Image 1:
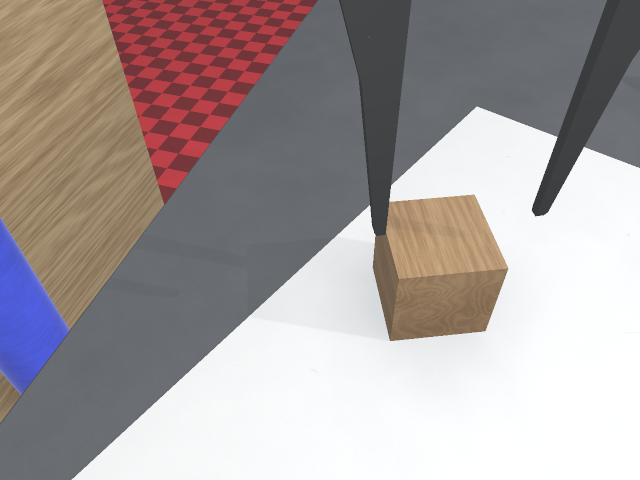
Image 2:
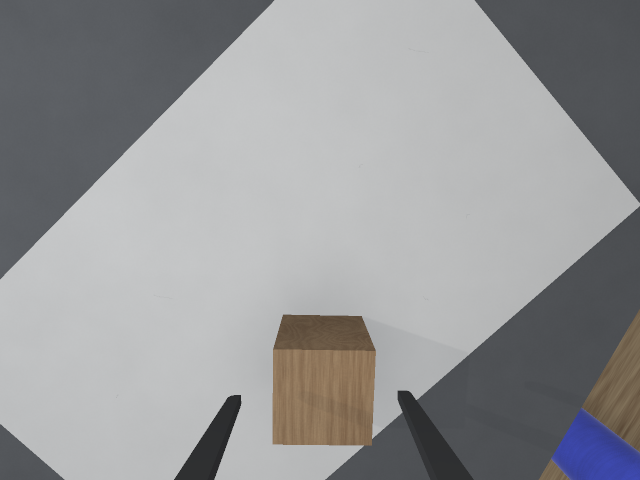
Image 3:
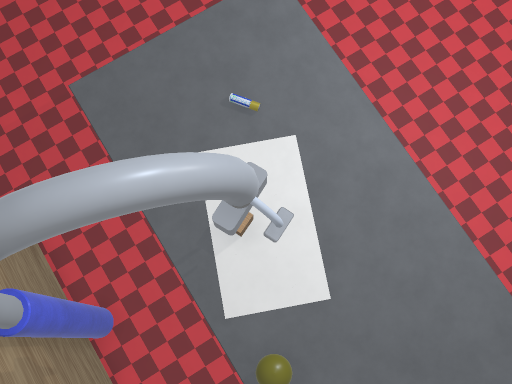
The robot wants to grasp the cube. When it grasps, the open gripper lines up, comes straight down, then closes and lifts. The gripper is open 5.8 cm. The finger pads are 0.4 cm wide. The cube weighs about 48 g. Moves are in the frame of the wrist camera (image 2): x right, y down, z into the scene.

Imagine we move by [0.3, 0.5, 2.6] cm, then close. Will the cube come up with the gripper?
Yes.

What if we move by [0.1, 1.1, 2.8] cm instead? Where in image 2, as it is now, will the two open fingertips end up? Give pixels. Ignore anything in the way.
[257, 395] and [385, 391]

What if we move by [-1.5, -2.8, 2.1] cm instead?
[218, 312] and [352, 308]

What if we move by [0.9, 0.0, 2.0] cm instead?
[273, 377] and [408, 373]

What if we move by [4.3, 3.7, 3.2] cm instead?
[348, 445] and [472, 441]

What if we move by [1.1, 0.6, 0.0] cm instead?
[271, 416] and [427, 412]

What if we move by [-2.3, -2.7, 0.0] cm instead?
[179, 325] and [335, 321]

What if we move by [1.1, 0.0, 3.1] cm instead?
[279, 366] and [404, 363]
